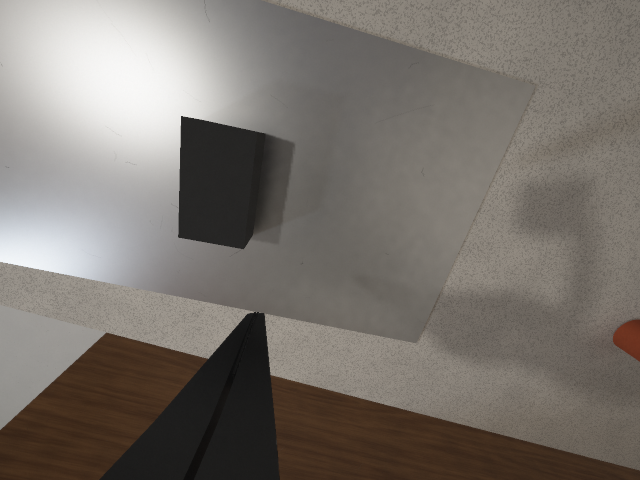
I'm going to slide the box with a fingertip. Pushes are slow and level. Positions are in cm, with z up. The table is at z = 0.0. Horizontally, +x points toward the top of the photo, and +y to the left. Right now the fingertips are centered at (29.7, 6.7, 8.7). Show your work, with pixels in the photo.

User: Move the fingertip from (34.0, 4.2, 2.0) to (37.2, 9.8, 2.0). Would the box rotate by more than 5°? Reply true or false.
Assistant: Center of mass: (222, 184)
Path: (308, 200) to (220, 151)
Looking along the push, its line passes 2.0 cm right of the center of mass.
Pushing on the right turns it counterclockwise.
Answer: true
